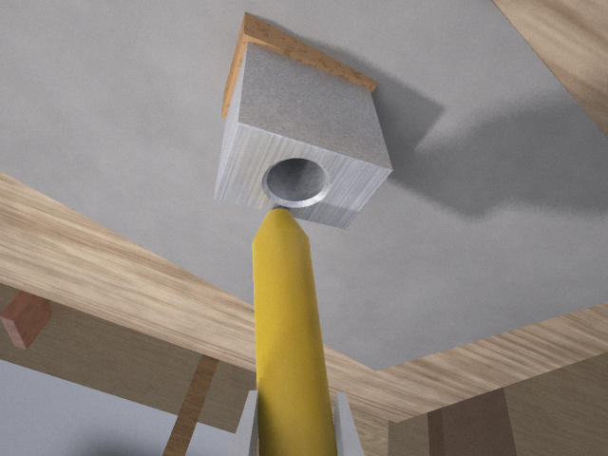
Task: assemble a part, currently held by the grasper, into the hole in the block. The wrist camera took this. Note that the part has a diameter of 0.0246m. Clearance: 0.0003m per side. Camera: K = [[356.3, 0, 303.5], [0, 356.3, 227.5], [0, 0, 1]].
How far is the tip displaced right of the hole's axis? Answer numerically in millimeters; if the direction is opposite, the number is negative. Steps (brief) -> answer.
Tip at (278, 215), hole at (296, 184)
Gap along the axis ≈ 1.9 mm
Pushed straight in, it lands at (278, 212)
Its miss has a component of 18.4 px left
Scale that way ≈ 2.28 px/mm
Offset = 18.4 / 2.28 = 8.1 mm
Final answer: -8.1

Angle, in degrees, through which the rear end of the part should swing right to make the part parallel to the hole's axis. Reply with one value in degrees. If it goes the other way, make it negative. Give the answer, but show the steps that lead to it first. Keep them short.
Tip at (278, 215)
50 mm back along its center line: (287, 323)
If it were straight, that would be at (278, 318)
The difference has a component of 9.0 px right
At about 2.69 px/mm, that's 9.0 / 2.69 = 3.3 mm
Its rear end leans asin(3.3 / 50) = 4° that way, so its tip points left
Final answer: -4

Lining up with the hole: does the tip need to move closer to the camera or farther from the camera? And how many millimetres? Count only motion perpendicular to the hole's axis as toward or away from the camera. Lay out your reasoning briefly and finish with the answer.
Tip at (278, 215), hole at (296, 184)
Gap along the axis ≈ 1.9 mm
Pushed straight in, it lands at (278, 212)
Its miss has a component of 27.4 px farther from the camera
Scale that way ≈ 1.57 px/mm
Offset = 27.4 / 1.57 = 17.5 mm
Final answer: 17.5 mm closer

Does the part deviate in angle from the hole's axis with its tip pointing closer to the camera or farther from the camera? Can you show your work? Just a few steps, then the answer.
Tip at (278, 215)
50 mm back along its center line: (287, 323)
If it were straight, that would be at (278, 318)
The difference has a component of 5.8 px farther from the camera
At about 1.12 px/mm, that's 5.8 / 1.12 = 5.2 mm
Its rear end leans asin(5.2 / 50) = 6° that way, so its tip points closer to the camera
Final answer: closer

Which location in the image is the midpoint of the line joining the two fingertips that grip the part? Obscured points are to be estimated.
(297, 404)

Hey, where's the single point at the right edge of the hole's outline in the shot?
(326, 184)

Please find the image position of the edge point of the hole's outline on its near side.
(296, 161)

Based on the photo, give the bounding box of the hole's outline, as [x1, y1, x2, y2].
[266, 161, 326, 204]

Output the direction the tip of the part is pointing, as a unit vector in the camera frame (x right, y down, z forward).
[-0.11, -0.84, 0.53]

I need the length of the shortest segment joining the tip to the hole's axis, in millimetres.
19.3
